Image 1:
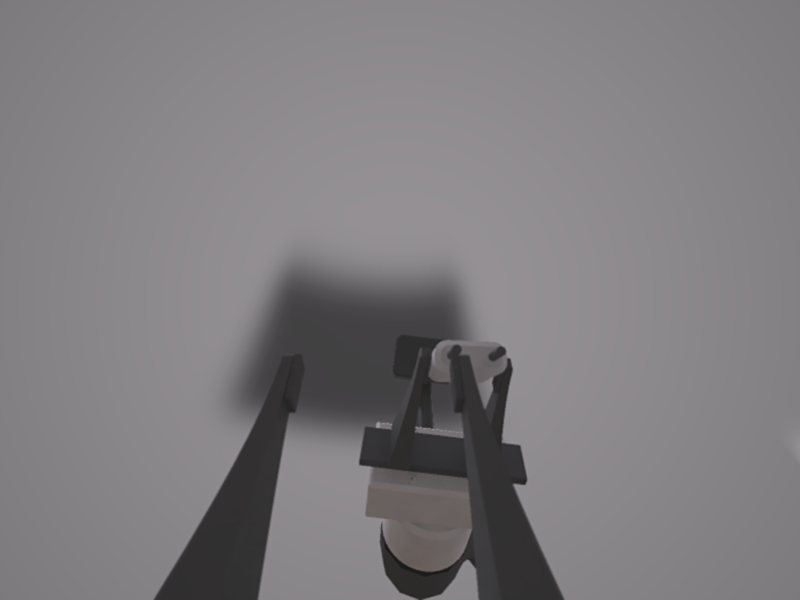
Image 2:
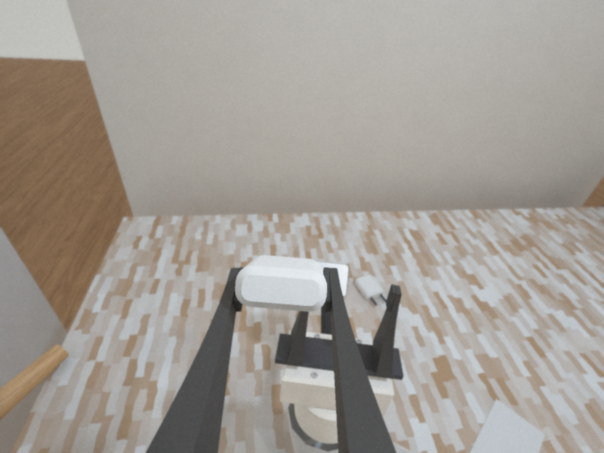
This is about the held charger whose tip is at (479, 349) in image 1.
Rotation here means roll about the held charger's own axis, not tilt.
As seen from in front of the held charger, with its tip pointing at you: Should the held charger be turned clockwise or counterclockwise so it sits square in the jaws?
clockwise
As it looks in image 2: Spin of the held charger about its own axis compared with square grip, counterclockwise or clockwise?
clockwise
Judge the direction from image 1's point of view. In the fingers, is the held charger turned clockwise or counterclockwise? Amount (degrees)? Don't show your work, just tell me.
counterclockwise, 5°
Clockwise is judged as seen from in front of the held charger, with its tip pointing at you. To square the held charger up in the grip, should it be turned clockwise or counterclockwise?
clockwise
